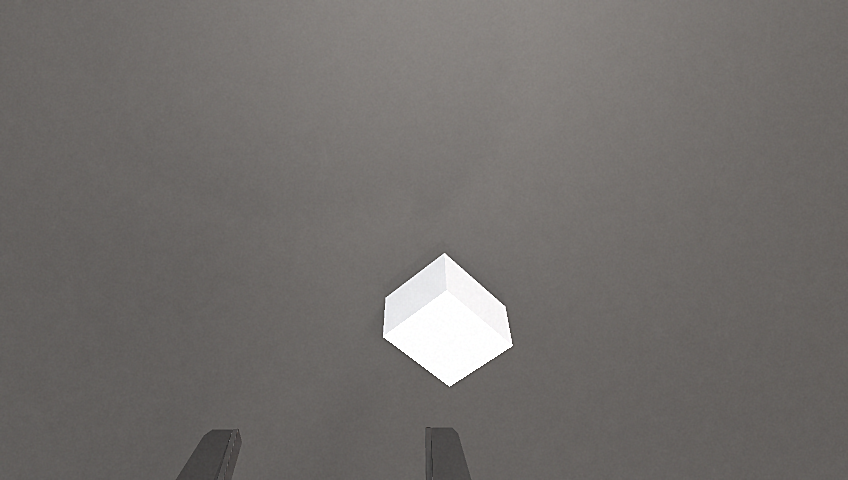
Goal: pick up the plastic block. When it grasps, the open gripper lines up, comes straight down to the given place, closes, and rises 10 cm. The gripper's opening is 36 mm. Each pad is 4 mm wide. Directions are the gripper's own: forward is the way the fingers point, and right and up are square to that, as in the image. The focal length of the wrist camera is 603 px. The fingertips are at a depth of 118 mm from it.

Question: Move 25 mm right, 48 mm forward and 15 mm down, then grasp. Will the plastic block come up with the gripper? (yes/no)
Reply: yes

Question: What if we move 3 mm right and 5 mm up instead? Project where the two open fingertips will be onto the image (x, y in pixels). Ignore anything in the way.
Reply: (251, 418) and (440, 417)

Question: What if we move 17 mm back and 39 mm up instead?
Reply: (160, 351) and (426, 348)
